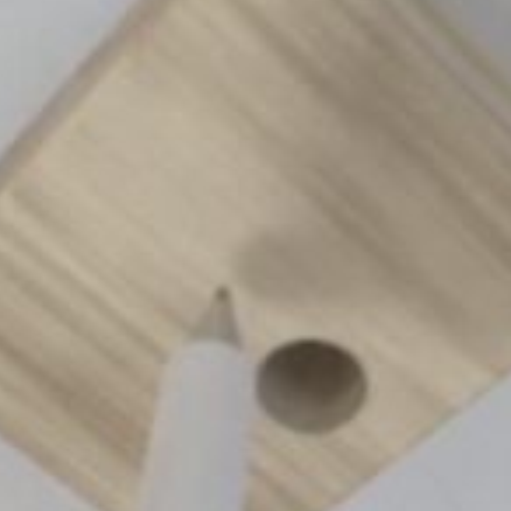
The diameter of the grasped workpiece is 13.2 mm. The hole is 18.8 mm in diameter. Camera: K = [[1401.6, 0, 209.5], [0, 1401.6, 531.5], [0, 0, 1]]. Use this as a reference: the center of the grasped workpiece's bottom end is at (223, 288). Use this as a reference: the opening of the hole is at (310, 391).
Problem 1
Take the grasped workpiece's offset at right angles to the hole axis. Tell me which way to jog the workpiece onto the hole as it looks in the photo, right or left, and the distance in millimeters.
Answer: Right, 15.9 millimeters
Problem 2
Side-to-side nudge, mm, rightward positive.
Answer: 15.9 mm
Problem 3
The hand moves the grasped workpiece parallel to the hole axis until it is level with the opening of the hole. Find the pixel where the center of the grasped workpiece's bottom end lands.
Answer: (227, 267)
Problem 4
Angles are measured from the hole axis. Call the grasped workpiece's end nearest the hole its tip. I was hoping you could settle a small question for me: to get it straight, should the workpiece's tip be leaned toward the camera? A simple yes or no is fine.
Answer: No
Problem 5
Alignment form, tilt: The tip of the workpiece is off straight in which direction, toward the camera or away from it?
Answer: The tip is off straight by 2° toward the camera.
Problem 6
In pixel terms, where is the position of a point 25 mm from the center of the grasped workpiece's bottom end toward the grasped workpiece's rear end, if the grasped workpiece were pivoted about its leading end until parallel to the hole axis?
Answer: (207, 377)
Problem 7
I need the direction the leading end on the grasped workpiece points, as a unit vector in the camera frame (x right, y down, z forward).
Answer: [0.09, -0.66, 0.75]
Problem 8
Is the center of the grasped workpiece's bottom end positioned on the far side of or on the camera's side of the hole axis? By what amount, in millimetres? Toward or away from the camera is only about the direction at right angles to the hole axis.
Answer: 21.1 mm to the camera's side
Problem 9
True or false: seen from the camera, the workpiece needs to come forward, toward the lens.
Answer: False
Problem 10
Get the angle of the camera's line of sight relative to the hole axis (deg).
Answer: 34
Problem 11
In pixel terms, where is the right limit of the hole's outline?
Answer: (366, 399)
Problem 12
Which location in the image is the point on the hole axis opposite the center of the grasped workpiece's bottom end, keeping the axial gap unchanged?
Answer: (308, 414)
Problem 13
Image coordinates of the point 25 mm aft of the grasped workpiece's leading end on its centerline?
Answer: (209, 383)
